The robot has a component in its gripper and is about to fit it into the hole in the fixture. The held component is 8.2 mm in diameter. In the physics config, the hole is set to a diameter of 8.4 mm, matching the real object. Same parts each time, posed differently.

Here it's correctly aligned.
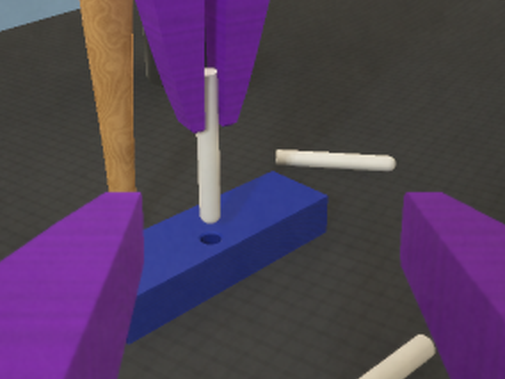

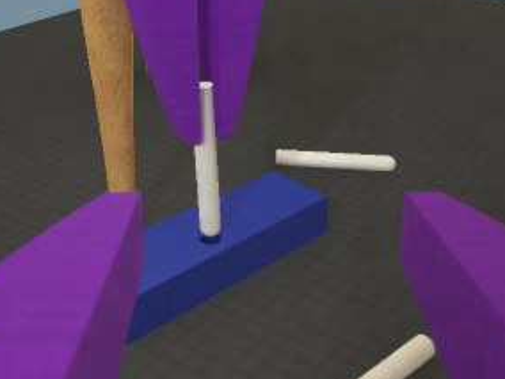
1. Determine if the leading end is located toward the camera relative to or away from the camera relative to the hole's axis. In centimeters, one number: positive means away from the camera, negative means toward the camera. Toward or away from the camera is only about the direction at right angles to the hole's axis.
-0.01
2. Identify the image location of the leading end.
(211, 234)

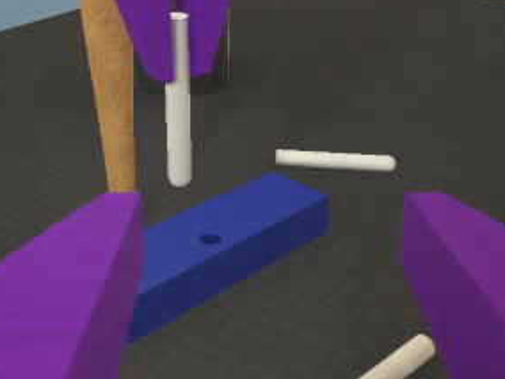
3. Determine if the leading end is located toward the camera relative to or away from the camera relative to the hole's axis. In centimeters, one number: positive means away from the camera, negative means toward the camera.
-1.52
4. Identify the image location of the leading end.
(180, 185)

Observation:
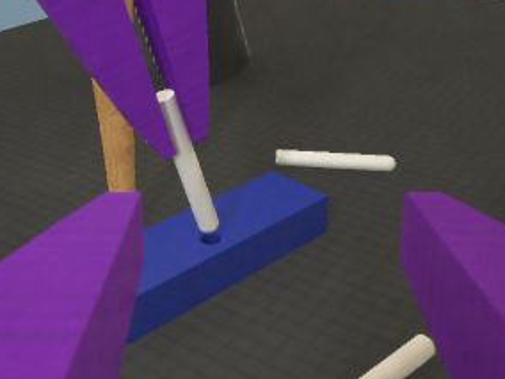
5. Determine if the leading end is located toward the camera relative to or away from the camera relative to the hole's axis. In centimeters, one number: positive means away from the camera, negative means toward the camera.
-0.15
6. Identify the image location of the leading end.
(210, 229)

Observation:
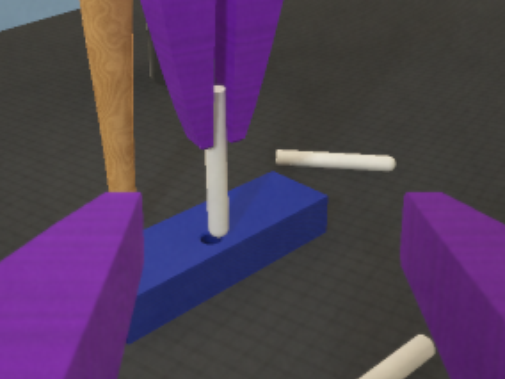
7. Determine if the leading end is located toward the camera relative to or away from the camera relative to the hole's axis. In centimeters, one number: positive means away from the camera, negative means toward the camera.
0.11
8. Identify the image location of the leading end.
(218, 235)
